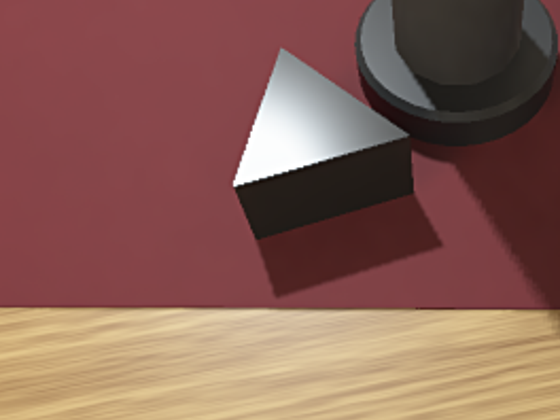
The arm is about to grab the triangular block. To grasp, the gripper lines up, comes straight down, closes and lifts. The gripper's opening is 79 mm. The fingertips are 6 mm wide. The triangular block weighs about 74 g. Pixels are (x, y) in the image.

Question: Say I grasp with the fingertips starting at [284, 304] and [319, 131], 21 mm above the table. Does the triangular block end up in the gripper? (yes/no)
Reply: no
